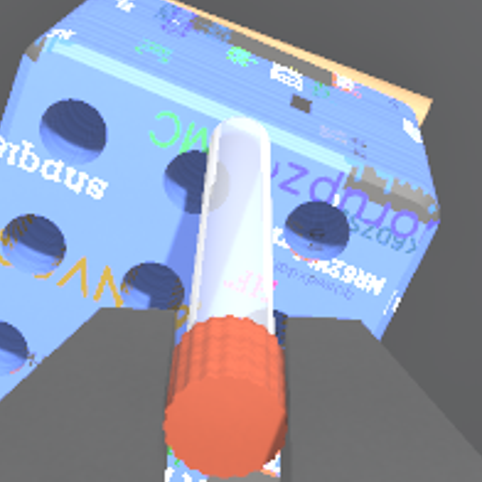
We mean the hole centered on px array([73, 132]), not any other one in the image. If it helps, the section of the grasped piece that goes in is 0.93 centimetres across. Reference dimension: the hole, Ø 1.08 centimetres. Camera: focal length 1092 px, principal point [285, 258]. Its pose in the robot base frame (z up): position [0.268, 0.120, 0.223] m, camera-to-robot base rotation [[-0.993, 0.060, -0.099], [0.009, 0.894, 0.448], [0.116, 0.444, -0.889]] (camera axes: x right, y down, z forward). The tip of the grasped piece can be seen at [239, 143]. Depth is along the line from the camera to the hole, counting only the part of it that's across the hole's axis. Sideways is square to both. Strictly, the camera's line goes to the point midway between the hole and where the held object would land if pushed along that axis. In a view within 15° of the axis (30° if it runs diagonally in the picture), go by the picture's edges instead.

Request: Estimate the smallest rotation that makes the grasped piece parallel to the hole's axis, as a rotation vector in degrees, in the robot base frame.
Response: [4, 4, 0]
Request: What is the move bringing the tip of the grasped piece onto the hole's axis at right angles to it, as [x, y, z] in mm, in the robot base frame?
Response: [26.2, -0.8, -4.3]
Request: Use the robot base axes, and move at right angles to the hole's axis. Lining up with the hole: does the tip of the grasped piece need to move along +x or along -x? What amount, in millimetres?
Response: +x, 26.2 mm
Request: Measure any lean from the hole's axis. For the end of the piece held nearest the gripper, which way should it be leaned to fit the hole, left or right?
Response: left
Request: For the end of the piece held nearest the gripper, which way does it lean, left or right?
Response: right
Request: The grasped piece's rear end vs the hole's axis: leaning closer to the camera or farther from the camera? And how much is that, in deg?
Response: Farther, 1°
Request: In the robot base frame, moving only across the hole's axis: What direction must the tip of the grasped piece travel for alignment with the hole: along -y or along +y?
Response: -y
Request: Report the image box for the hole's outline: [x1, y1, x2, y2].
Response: [39, 98, 107, 164]
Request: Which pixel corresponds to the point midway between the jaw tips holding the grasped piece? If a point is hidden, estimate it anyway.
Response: [230, 328]
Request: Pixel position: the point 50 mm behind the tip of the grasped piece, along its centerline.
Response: [232, 296]
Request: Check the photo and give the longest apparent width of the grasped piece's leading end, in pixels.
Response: 54 px
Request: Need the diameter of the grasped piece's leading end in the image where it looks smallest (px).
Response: 51 px
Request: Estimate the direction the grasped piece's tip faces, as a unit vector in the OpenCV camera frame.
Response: [-0.02, -0.44, 0.90]
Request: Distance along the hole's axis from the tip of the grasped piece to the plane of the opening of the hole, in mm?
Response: 2.6 mm
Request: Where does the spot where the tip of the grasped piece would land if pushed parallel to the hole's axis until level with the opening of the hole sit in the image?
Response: [241, 138]
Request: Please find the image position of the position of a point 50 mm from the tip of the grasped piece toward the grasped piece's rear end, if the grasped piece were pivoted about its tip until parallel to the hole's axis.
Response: [202, 271]
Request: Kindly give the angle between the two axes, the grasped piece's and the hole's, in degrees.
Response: 5°
